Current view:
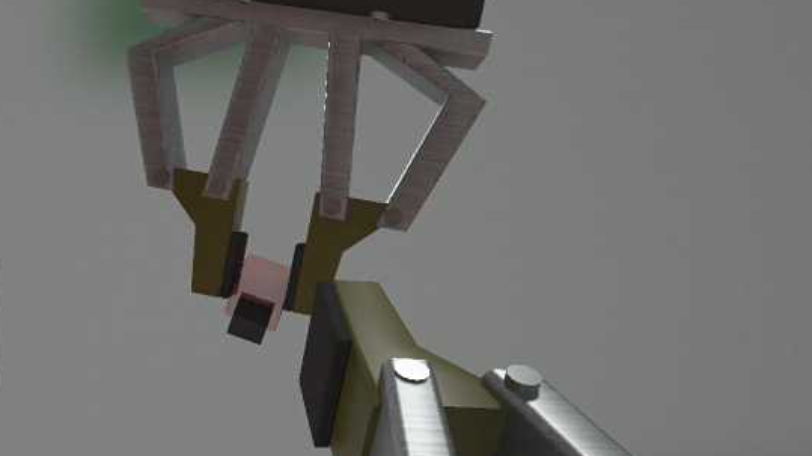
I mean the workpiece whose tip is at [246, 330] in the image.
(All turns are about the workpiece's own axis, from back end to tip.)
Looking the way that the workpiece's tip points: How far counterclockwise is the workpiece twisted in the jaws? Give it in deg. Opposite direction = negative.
9.9
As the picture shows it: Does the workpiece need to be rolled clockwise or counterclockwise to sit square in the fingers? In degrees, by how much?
9.9° counterclockwise
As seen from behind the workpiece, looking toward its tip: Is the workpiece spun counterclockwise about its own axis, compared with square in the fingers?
yes
